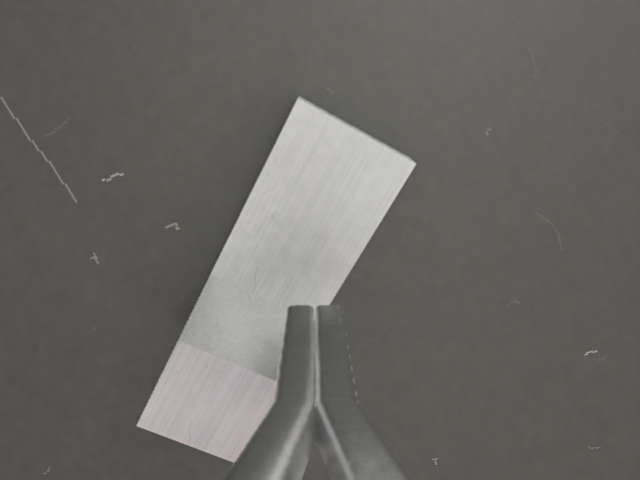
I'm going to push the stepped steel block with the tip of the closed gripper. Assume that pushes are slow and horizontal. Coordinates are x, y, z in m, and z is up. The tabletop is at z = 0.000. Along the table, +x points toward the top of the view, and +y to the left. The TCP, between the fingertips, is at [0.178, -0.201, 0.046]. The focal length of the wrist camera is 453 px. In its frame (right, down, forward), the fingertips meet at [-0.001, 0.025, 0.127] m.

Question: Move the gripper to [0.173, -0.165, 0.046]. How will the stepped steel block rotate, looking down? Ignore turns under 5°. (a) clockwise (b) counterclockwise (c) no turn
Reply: b

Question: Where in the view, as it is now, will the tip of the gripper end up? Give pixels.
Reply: [186, 343]

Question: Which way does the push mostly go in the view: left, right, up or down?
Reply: left

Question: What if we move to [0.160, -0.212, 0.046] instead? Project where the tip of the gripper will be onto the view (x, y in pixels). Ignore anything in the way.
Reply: [352, 380]
